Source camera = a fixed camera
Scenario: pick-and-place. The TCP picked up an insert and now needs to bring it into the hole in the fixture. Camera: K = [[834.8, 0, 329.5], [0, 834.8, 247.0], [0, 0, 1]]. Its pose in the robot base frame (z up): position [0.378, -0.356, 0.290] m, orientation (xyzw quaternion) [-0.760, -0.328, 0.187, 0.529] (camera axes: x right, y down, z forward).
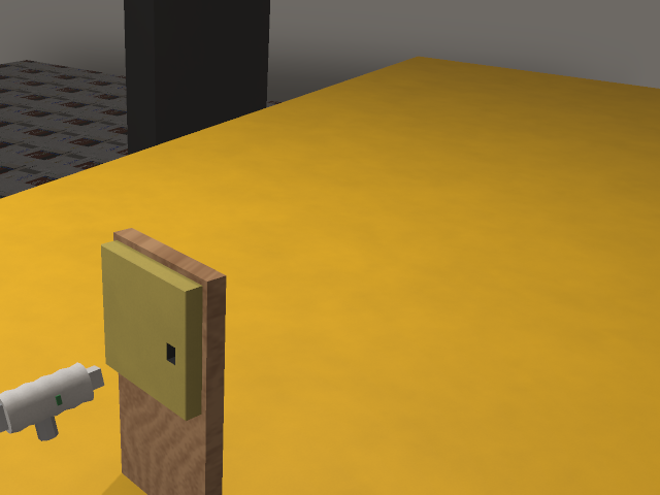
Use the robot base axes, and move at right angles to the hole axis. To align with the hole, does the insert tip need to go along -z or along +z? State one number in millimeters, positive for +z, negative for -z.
4.9

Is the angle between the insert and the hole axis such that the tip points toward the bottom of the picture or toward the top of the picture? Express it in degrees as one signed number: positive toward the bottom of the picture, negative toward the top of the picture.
-2

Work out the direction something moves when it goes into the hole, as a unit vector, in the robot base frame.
[0.00, 1.00, 0.00]

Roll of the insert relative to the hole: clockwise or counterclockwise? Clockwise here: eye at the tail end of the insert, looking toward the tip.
Counterclockwise

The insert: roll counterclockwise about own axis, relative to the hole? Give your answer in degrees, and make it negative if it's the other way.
12

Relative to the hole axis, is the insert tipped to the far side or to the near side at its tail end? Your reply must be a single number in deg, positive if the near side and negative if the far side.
-6

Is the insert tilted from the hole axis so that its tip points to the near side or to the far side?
Near side

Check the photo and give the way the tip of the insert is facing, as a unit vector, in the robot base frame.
[0.07, 0.99, 0.09]

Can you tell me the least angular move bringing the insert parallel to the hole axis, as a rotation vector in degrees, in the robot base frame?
[-5, 0, 4]

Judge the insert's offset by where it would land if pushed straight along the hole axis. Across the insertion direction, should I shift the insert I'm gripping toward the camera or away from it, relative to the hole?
I should shift it toward the camera.

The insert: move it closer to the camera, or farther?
Closer

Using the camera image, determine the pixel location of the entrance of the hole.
[170, 353]

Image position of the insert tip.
[99, 375]

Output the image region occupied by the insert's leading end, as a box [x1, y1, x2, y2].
[94, 365, 104, 385]

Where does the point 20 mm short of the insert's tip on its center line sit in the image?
[53, 394]

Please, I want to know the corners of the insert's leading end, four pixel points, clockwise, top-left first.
[94, 365], [100, 368], [104, 385], [98, 382]

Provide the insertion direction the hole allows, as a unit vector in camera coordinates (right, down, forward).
[0.70, -0.23, 0.68]

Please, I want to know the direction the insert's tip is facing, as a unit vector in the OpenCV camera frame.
[0.75, -0.28, 0.60]

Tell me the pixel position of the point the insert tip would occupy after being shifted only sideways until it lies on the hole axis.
[114, 375]

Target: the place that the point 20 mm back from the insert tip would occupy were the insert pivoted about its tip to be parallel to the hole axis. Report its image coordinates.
[54, 392]

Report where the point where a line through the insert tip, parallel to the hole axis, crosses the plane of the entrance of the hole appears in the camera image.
[155, 354]
